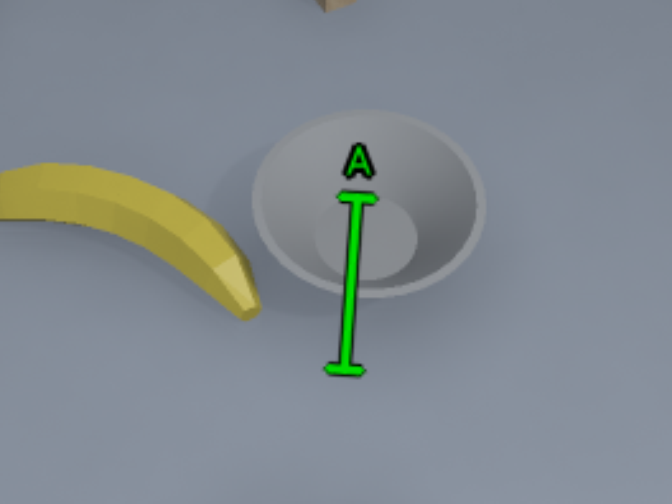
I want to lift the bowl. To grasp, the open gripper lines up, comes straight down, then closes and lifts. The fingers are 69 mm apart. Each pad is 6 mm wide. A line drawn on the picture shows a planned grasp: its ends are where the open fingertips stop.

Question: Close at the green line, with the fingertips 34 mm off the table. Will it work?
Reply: No.
